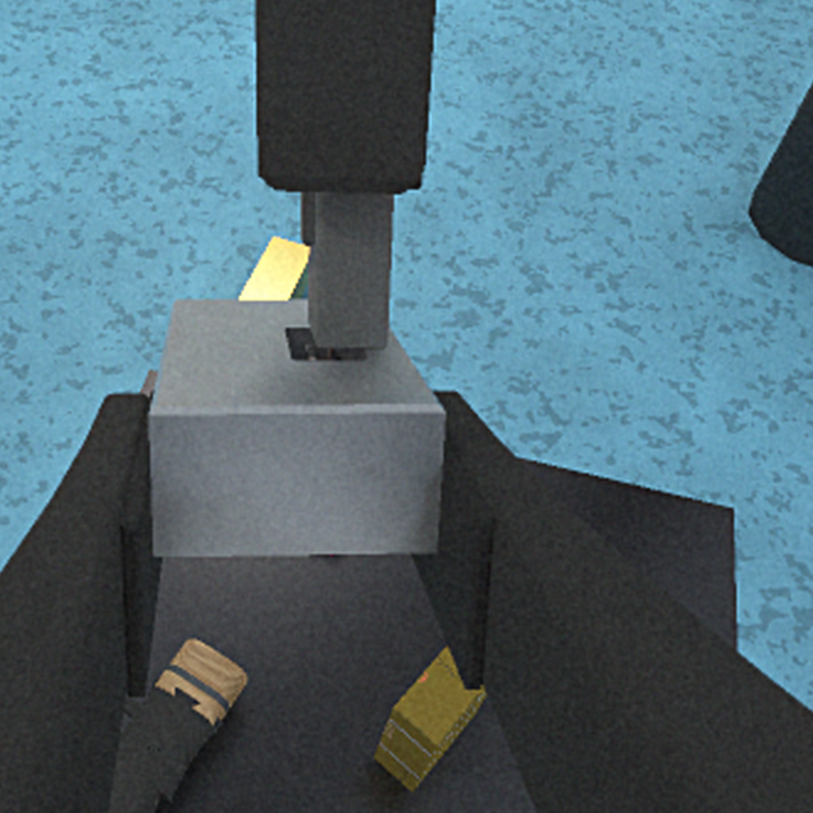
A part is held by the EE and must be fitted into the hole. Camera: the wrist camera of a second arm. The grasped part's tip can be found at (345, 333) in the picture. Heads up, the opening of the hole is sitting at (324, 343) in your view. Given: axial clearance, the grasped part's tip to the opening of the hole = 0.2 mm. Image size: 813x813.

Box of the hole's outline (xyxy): [283, 327, 370, 361]
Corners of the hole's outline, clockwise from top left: (283, 327), (353, 327), (370, 360), (291, 361)
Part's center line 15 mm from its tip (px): (349, 212)
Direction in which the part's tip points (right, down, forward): [0.00, 0.96, 0.30]
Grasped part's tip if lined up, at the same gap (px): (324, 341)
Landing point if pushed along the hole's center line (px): (345, 334)
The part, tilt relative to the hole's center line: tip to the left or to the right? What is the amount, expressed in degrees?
0°
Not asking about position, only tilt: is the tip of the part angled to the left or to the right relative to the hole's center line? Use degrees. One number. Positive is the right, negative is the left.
0
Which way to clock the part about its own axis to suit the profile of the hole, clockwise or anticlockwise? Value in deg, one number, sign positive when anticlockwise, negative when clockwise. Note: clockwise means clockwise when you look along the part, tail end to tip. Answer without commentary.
0
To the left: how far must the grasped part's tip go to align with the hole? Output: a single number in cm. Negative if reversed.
0.26
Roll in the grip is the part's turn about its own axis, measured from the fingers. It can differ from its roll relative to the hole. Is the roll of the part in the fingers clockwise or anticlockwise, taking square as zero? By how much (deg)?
Anticlockwise, 12°
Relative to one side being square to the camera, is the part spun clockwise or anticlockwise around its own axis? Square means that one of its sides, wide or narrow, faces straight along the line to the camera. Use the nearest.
Anticlockwise
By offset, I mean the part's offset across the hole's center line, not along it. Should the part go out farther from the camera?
No
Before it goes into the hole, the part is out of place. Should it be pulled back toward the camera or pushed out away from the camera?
Pulled back
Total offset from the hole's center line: 0.50 cm
